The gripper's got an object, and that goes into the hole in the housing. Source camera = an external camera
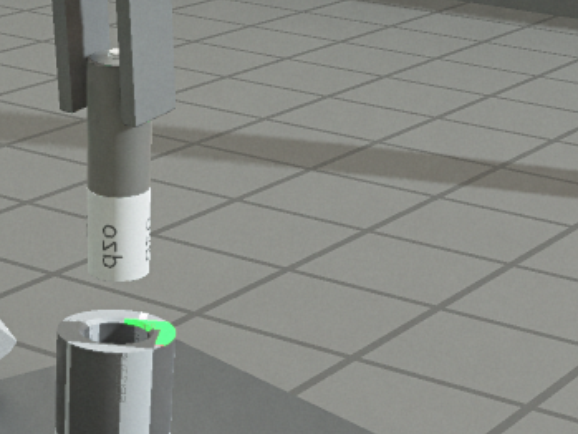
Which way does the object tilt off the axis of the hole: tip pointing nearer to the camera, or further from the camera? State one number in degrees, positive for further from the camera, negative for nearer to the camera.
3

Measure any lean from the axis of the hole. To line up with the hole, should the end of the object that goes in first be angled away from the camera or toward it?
toward

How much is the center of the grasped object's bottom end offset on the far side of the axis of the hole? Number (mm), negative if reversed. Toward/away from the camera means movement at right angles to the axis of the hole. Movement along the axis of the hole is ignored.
0
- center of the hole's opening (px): [116, 330]
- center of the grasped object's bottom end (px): [118, 271]
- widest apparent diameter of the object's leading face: 62 px
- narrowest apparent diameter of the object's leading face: 23 px
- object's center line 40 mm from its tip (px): [119, 102]
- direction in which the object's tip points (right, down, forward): [-0.01, 0.88, 0.48]
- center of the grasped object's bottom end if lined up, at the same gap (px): [118, 271]
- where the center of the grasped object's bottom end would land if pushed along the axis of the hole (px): [116, 330]
